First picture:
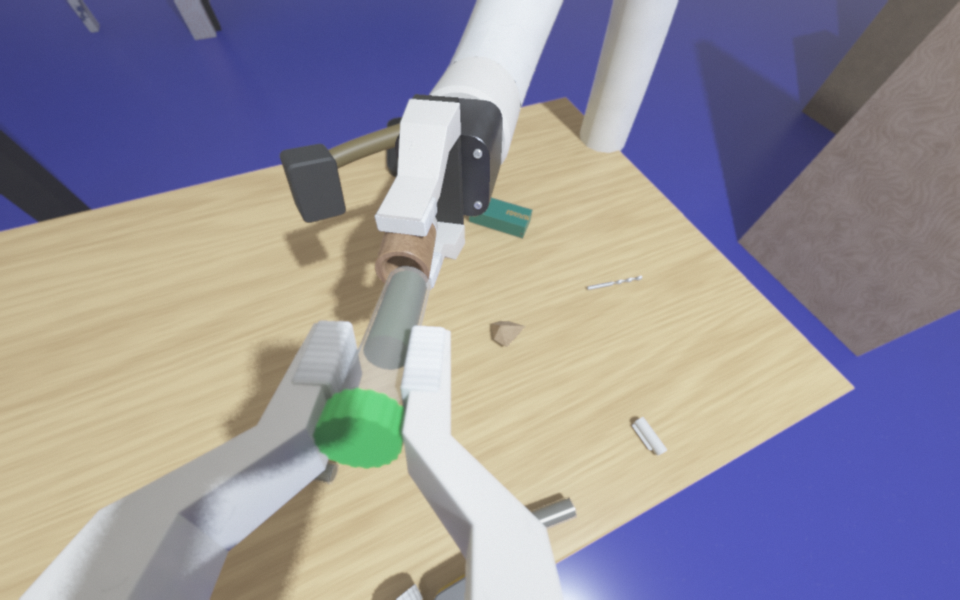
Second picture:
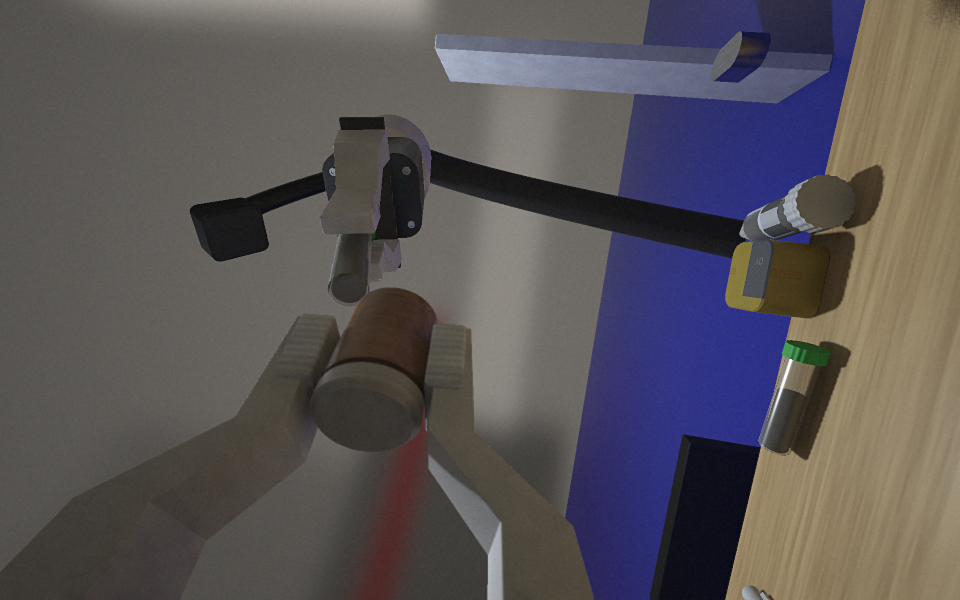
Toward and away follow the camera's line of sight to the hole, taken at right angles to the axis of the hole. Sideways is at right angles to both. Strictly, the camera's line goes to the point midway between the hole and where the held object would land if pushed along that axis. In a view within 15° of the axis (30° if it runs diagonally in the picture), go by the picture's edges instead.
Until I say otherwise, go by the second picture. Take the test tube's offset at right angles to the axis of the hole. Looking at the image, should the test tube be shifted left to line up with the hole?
No
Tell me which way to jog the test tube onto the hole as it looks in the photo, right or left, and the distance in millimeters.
Right, 18.5 millimeters
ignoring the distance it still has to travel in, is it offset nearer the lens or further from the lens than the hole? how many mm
further from the lens, 20.2 mm
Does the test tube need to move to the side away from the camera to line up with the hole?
No
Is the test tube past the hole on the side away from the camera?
Yes
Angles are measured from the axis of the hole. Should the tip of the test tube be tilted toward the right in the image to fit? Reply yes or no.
no
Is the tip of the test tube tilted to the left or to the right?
The tip is tilted to the right.
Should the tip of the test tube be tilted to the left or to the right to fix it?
The tip should be tilted to the left.
